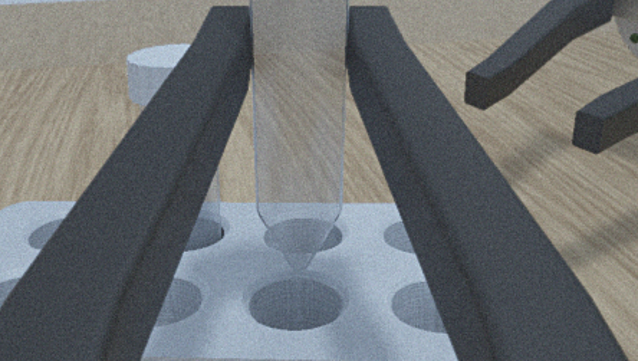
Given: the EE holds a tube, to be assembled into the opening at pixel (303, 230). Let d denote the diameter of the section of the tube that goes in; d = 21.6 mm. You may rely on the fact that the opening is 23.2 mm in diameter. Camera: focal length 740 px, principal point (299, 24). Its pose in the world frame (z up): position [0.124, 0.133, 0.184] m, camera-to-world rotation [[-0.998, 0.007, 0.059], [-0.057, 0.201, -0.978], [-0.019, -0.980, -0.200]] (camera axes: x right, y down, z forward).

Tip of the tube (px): (299, 262)
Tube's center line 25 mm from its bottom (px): (299, 186)
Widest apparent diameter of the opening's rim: 79 px
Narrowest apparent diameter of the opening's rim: 37 px
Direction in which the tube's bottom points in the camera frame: [0.00, 0.90, 0.44]
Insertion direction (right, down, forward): [0.02, 0.98, 0.20]
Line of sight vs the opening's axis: 63 degrees
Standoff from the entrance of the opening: 3.1 mm
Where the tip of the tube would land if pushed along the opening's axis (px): (299, 273)
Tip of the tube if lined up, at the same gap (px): (302, 220)
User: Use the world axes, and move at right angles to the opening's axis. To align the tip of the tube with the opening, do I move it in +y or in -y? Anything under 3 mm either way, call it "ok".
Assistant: -y
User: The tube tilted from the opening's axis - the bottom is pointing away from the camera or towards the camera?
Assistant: Away
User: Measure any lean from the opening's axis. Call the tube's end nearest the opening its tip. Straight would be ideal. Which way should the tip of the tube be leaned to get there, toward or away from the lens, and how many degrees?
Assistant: Toward the lens, 15°
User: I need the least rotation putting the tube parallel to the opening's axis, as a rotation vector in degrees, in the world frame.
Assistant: [15, 2, 0]
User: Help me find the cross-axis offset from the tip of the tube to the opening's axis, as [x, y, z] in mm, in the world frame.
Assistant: [0.3, -23.8, 0.0]
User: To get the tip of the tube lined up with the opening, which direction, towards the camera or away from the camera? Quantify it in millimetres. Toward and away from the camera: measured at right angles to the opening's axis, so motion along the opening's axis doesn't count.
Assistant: 23.8 mm away
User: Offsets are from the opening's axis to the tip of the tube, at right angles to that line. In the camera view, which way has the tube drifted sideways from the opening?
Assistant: To the left
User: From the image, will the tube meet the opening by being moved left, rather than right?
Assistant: No
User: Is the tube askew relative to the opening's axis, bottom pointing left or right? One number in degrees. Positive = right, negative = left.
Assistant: -1
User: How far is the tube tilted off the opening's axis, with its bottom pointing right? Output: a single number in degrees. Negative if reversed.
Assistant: -1
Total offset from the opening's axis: 23.8 mm
